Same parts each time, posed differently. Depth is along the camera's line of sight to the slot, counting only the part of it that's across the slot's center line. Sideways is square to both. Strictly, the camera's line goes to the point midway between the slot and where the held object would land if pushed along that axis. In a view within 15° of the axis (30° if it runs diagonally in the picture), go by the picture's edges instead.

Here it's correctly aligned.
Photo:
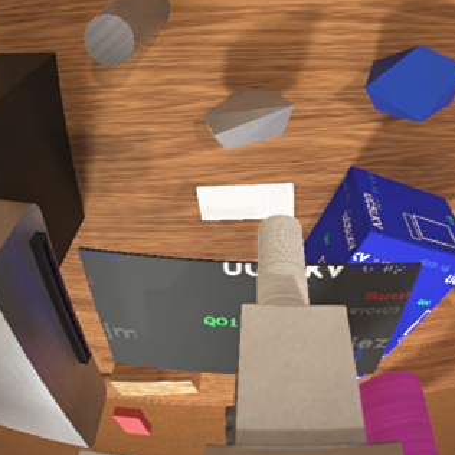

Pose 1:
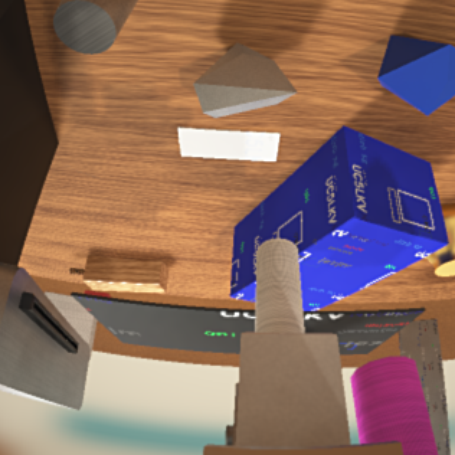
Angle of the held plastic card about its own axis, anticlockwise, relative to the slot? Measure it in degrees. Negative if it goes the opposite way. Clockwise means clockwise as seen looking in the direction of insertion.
1
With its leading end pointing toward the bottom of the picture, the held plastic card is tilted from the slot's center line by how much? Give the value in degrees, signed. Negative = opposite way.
1
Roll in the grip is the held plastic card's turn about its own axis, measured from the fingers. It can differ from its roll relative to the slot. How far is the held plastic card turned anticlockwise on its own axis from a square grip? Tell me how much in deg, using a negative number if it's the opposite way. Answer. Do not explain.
22
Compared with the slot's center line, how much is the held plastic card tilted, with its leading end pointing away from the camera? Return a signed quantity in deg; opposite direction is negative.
7
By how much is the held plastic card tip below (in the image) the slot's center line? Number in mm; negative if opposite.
-4.9

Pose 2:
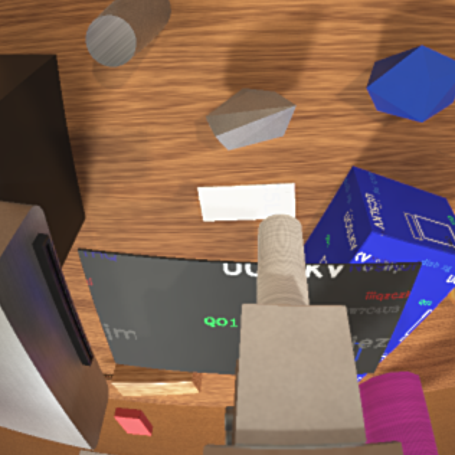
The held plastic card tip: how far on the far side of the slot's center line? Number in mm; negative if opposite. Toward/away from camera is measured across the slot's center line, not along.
-0.1
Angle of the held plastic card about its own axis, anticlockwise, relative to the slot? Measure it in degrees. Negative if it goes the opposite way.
0
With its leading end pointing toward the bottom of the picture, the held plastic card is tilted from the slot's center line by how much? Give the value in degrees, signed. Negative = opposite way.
0
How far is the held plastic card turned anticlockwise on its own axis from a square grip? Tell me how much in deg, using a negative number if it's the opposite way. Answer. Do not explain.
0
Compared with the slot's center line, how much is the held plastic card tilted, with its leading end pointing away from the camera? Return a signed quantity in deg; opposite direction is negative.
0
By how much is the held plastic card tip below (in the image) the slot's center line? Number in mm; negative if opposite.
0.0

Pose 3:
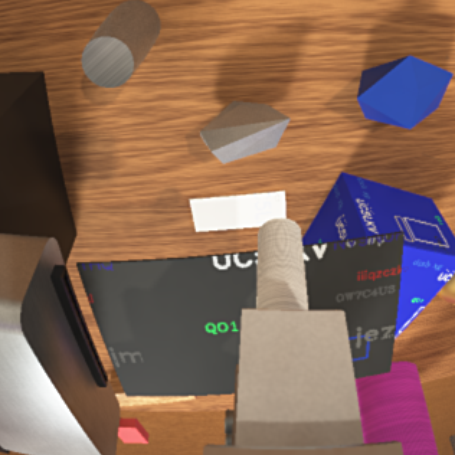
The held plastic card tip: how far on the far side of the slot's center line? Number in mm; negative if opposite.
0.0
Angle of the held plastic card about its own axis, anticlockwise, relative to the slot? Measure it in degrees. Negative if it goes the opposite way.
-13
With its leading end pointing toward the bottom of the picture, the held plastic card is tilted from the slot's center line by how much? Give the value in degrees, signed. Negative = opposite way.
4
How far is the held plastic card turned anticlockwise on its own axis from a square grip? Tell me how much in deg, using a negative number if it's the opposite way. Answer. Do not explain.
-13
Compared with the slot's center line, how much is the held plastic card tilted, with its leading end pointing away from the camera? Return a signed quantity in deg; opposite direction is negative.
6
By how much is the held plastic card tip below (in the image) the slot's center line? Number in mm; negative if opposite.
0.0

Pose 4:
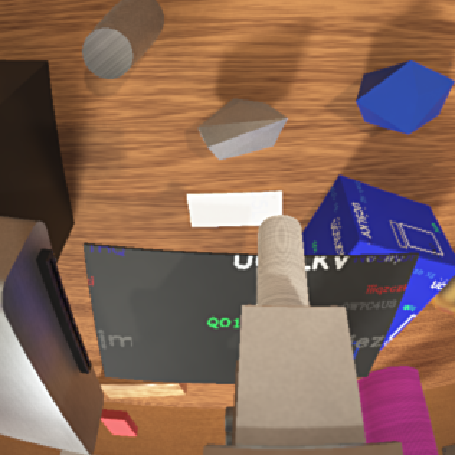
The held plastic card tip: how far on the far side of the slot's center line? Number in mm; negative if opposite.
-9.5
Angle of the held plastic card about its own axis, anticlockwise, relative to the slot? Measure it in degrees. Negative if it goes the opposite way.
-7
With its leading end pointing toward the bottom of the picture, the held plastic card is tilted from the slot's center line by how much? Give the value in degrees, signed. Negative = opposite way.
1
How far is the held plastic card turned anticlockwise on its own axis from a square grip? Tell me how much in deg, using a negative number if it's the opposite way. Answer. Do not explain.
-7
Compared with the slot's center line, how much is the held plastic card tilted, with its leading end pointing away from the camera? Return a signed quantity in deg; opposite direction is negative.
-4
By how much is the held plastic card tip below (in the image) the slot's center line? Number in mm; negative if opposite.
-1.5

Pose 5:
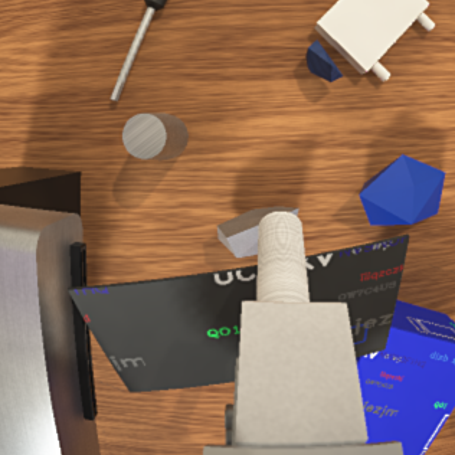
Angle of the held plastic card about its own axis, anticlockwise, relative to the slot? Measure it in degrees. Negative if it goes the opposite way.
30
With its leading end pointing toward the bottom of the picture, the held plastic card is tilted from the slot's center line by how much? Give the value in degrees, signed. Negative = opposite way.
12
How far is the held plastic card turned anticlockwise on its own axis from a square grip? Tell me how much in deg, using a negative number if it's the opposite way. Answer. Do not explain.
-1
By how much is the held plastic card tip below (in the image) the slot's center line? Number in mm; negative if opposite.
2.2

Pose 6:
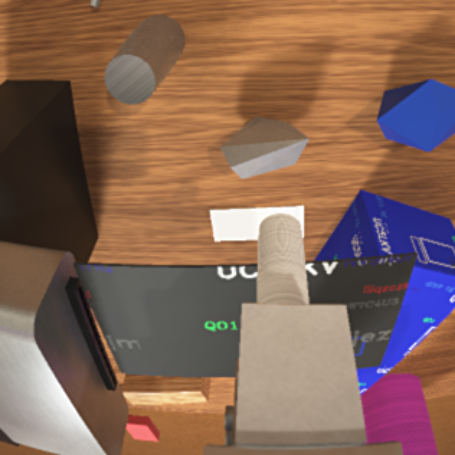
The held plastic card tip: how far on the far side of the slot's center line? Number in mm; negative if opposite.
-9.5
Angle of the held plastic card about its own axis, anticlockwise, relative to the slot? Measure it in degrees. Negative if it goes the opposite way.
0
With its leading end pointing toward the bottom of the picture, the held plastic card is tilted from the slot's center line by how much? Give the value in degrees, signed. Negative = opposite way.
4
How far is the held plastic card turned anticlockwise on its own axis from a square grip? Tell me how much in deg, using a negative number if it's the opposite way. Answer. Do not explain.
0
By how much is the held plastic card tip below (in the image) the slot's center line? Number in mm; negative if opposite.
-5.2

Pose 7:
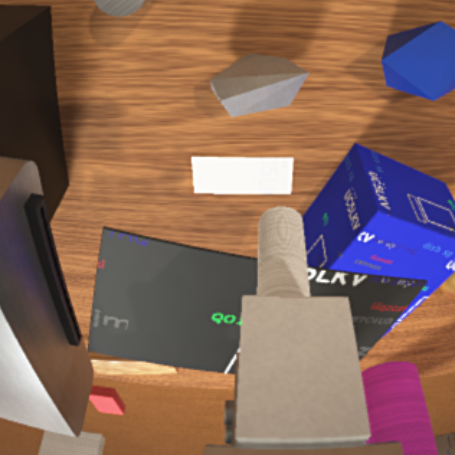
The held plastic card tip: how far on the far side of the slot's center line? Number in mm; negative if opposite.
1.6
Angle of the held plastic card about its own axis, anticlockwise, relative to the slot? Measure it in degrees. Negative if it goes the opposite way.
-2
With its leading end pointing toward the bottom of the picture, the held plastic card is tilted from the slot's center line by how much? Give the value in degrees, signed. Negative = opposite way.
-4
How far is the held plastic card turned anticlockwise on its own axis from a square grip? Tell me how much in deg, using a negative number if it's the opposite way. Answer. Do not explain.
1
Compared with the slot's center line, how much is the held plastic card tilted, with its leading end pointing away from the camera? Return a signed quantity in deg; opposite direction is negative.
-12
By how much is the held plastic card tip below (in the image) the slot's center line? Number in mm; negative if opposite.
2.5
